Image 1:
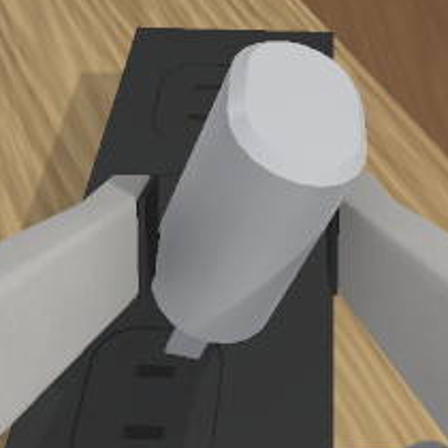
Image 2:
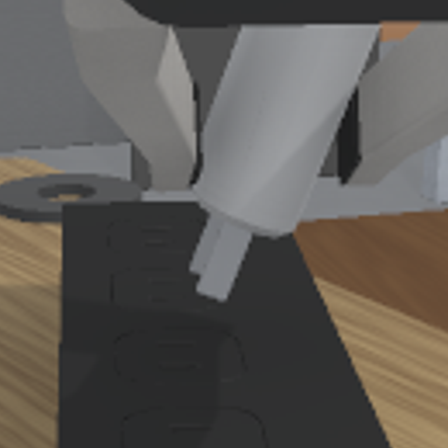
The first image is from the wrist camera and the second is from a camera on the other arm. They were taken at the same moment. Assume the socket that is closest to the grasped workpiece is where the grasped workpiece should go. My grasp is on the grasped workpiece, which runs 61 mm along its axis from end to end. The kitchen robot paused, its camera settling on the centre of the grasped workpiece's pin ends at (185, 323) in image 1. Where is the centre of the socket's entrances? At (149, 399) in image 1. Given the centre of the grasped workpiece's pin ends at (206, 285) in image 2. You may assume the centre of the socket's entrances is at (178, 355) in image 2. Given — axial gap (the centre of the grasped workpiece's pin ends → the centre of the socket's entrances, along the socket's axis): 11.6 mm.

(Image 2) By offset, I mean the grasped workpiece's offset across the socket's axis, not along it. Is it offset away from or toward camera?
Away

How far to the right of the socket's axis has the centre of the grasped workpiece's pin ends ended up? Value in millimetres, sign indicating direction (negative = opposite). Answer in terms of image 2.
5.7
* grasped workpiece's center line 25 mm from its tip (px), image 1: (227, 243)
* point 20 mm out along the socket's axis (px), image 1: (139, 334)
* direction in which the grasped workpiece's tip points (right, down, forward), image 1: [-0.38, 0.73, 0.56]
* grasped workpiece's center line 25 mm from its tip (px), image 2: (252, 169)
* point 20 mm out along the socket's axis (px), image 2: (178, 257)
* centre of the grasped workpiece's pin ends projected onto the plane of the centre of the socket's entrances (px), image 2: (206, 339)
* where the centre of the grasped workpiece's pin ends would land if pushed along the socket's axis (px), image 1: (189, 359)

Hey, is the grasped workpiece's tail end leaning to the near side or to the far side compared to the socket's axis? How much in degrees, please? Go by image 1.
7° to the near side

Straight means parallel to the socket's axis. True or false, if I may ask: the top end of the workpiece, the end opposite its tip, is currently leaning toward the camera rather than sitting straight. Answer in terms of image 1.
True
